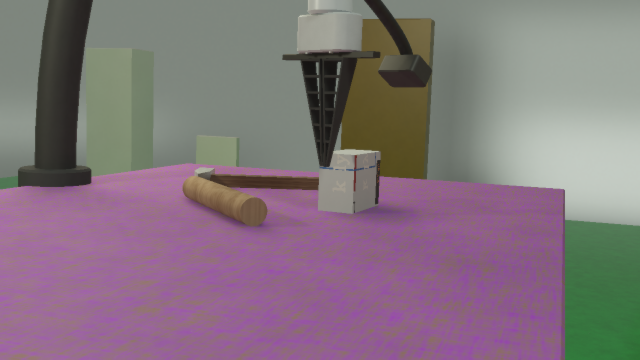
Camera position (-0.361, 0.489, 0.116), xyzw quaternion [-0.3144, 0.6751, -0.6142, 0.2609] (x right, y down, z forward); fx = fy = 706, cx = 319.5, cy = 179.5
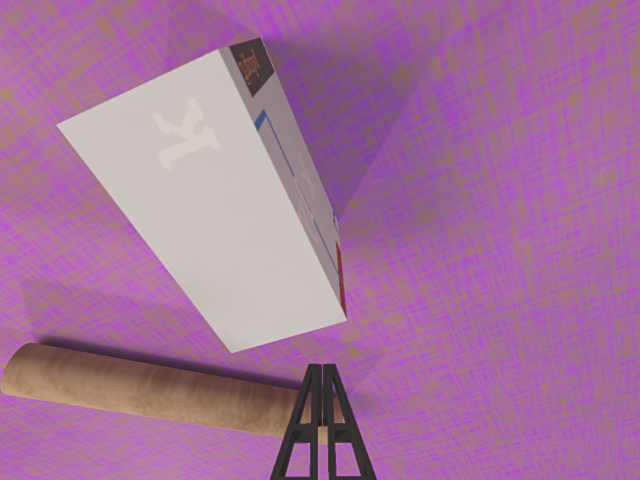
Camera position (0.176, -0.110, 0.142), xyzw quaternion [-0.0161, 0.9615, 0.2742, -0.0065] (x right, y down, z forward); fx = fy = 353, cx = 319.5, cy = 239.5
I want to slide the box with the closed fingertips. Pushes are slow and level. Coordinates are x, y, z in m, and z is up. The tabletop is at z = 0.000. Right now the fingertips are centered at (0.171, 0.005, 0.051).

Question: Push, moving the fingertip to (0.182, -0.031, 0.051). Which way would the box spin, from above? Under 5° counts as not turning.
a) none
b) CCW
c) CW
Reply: a

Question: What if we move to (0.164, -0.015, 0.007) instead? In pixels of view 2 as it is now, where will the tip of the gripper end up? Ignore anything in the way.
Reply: (338, 261)

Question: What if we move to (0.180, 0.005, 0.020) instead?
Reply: (303, 310)

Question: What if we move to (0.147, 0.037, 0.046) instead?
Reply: (373, 405)

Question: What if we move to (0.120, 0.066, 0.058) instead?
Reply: (426, 469)
